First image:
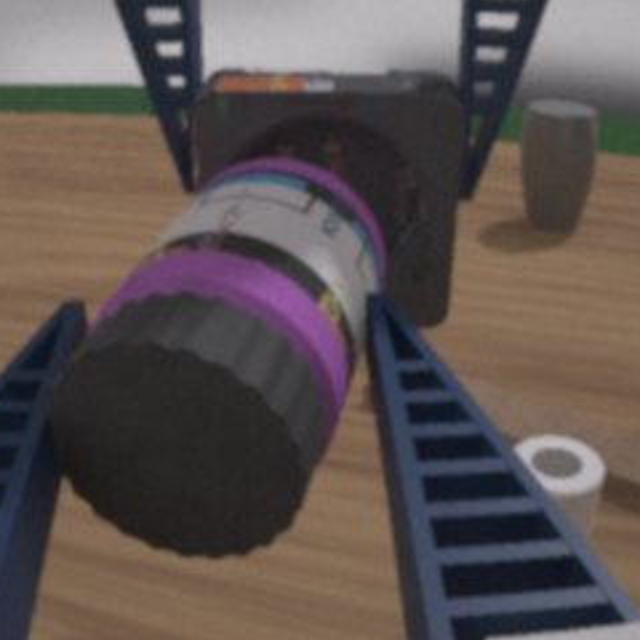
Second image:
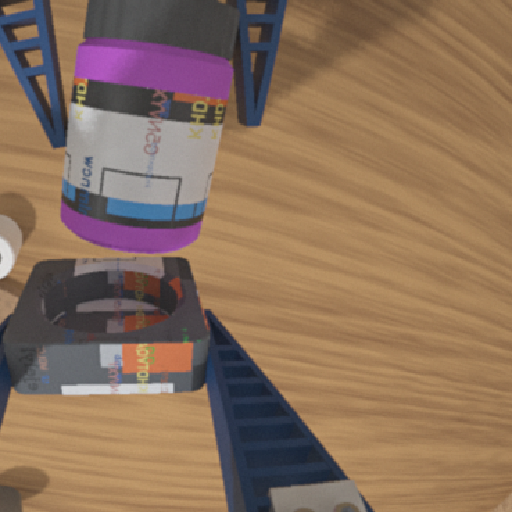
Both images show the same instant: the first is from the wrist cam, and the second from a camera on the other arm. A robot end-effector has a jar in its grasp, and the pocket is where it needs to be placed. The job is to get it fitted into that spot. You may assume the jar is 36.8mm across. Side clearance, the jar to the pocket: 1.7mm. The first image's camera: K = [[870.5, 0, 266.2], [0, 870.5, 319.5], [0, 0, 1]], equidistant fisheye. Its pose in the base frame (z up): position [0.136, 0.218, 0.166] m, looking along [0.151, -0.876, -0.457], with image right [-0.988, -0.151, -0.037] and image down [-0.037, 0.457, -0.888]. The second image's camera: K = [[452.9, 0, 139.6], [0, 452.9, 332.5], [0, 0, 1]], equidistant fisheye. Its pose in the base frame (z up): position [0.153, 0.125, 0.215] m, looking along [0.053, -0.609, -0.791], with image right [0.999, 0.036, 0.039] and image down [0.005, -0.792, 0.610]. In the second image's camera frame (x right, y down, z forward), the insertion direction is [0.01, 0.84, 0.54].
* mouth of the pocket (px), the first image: (324, 217)
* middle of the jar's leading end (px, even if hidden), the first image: (284, 251)
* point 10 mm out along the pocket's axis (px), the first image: (322, 240)
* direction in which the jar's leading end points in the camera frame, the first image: [0.26, -0.50, 0.82]
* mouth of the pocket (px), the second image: (109, 292)
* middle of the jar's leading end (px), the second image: (129, 227)
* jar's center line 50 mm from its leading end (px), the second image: (159, 36)
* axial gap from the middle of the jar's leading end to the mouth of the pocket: 20.8 mm
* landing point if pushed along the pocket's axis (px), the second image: (130, 296)
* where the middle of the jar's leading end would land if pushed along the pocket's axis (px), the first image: (293, 202)
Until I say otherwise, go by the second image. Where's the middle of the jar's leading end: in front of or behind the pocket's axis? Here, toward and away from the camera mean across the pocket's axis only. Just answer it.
in front
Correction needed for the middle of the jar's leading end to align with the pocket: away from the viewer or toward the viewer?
away
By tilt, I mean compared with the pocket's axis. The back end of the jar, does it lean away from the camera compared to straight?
No
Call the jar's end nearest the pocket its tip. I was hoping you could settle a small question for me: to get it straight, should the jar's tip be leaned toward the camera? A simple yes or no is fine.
Yes
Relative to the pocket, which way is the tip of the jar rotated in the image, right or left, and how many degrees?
Left, 9 degrees
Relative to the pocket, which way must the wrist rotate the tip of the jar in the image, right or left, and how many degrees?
Right, 9 degrees
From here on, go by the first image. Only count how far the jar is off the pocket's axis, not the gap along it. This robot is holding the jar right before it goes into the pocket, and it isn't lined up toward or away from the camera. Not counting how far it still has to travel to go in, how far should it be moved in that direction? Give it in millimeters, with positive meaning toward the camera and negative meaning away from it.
-2.2 mm
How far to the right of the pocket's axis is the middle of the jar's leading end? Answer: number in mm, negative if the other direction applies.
-6.6
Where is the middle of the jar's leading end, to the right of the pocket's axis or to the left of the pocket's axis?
left
